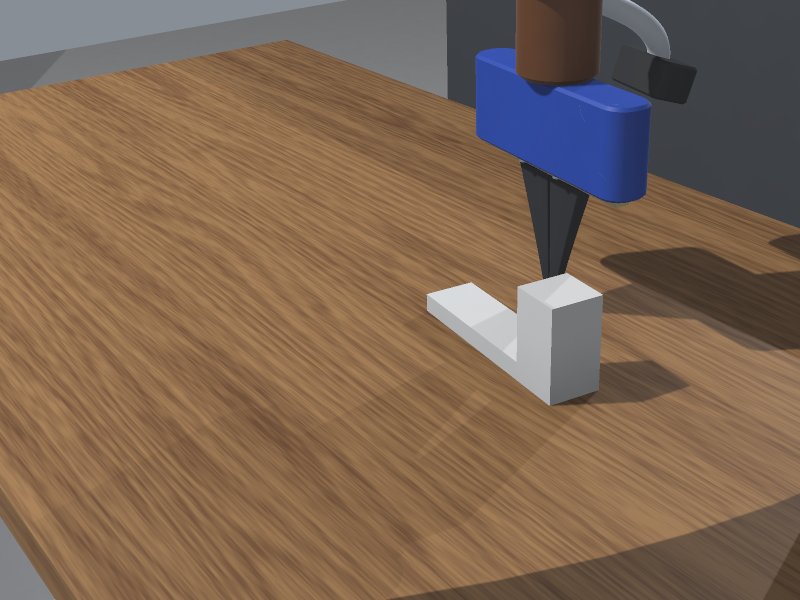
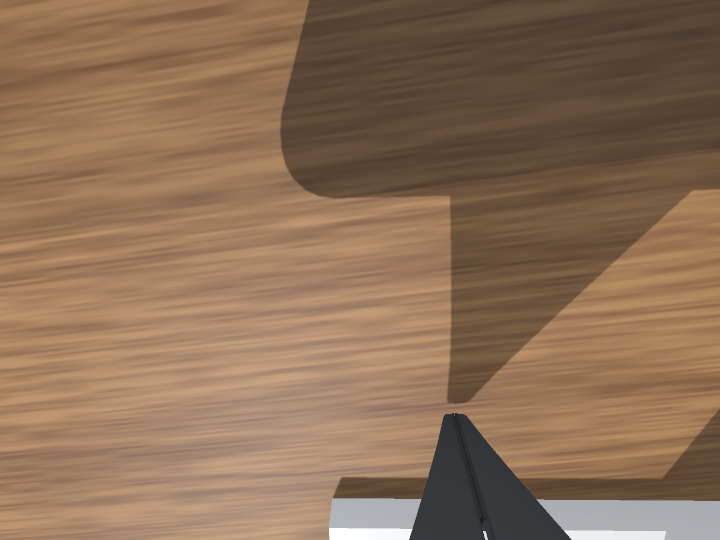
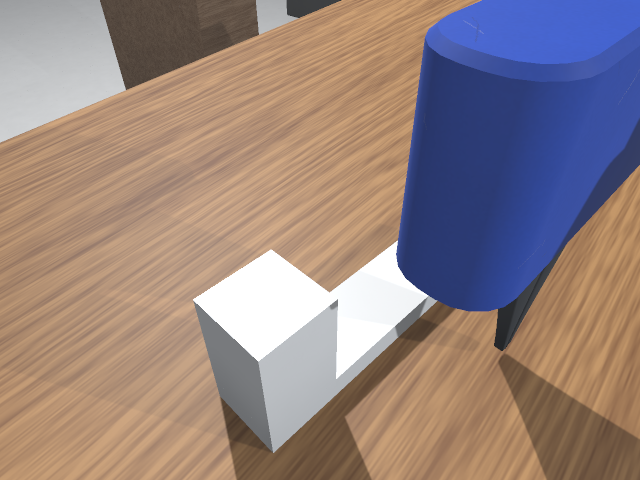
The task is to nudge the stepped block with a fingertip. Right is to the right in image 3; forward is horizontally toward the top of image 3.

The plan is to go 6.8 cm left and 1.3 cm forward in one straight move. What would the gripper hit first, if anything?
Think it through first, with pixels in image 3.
Path of the gripper's tip: (501, 345) to (336, 320)
Height above the table: 0.5 cm to 0.5 cm
After 4.0 cm, a finger hits the stepped block at (407, 314).
Answer: The stepped block
